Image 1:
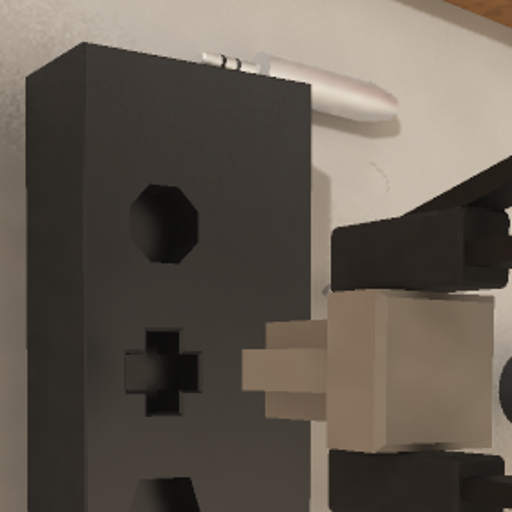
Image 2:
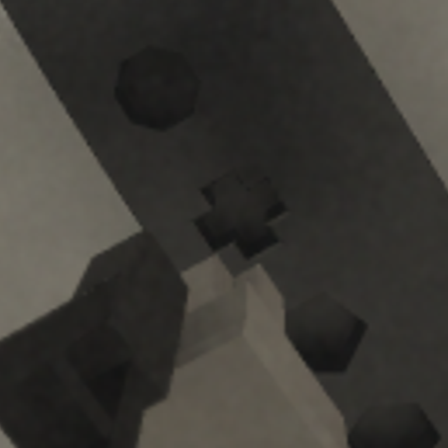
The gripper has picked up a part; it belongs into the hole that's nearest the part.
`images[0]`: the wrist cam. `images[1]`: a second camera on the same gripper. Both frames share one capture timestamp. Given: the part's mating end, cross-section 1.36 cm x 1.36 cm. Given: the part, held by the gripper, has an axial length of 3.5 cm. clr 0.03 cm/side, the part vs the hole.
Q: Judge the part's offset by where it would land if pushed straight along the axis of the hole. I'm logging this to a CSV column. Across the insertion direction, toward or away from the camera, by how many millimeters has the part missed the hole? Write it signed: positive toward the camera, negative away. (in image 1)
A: 1.0
